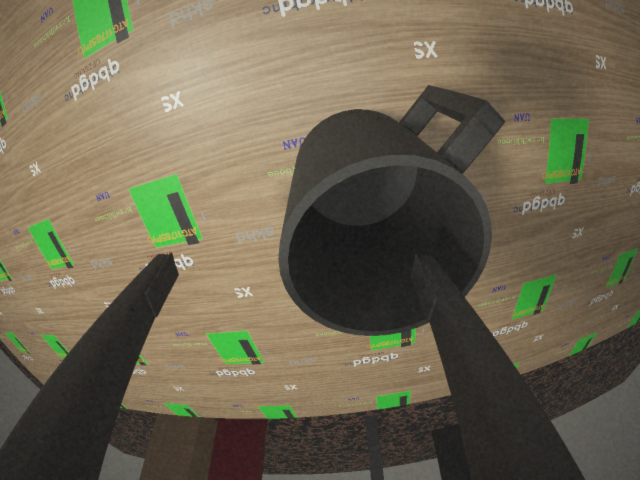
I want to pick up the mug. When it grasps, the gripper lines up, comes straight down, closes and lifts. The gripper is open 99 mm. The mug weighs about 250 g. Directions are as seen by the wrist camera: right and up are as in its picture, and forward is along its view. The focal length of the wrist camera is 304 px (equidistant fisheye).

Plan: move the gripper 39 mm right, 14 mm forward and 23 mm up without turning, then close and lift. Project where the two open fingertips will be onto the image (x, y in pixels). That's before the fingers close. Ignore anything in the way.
(269, 211) and (477, 214)

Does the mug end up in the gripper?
Yes
